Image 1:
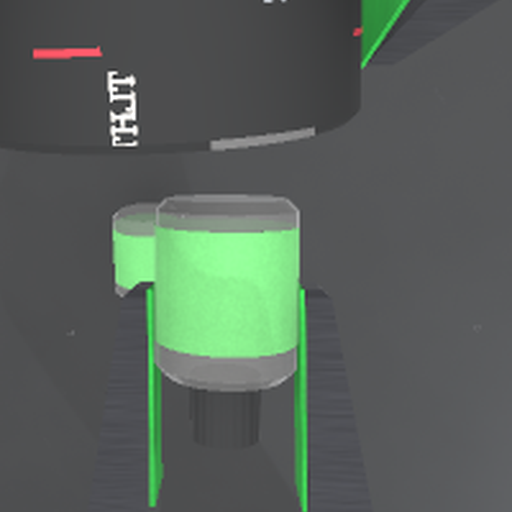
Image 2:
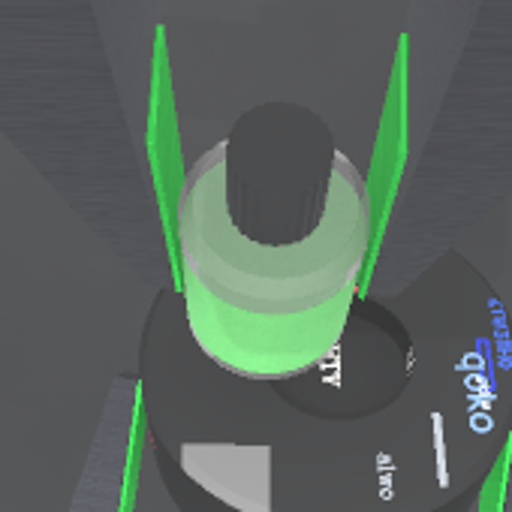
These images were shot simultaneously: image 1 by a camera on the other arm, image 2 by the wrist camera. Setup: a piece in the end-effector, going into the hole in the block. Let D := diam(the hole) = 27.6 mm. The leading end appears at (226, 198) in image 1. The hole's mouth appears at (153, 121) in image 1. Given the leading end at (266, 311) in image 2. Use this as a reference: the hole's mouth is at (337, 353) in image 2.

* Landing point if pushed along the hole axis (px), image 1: (224, 120)
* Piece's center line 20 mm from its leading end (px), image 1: (225, 307)
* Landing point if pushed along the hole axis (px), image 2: (265, 358)
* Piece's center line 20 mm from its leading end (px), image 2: (271, 250)
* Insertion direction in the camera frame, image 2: [0.01, 0.46, 0.89]

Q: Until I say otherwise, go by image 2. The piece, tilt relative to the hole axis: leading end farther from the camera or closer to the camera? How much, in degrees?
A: 10.1 deg farther

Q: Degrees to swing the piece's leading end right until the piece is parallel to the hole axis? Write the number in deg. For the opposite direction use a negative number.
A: +2.4

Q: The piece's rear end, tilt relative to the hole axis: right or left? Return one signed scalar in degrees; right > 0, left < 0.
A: +2.4
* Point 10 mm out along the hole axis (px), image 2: (342, 321)
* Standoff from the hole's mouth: 14.3 mm

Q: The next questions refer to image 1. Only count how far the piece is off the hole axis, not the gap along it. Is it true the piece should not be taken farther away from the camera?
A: No

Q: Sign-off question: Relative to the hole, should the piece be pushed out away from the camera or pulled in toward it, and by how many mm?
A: Out away from the camera, 2.3 mm
